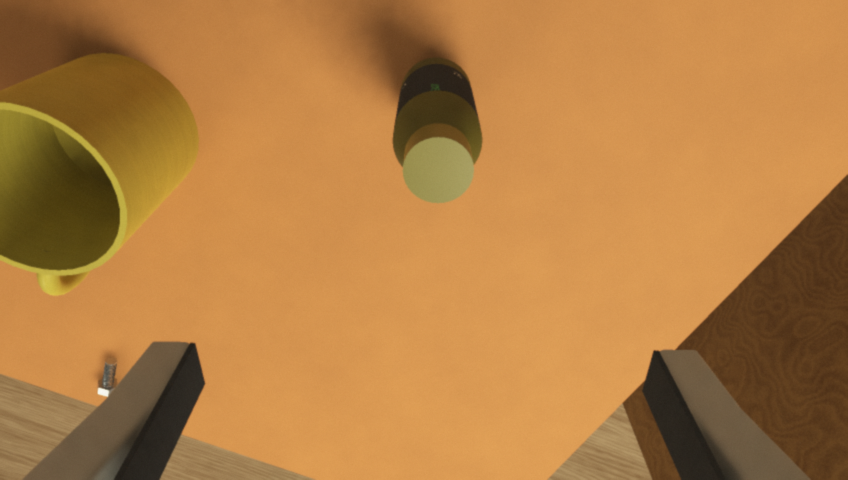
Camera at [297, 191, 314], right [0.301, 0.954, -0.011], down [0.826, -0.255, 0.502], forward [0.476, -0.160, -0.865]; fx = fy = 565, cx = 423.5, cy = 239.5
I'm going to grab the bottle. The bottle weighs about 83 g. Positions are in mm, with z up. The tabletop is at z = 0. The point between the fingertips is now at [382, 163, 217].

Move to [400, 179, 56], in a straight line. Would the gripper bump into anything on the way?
No

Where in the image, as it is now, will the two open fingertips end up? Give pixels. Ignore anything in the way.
[365, 152] and [575, 155]

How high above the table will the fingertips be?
56 mm

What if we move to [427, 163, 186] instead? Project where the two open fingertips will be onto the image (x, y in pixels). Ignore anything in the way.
[305, 397] and [630, 402]
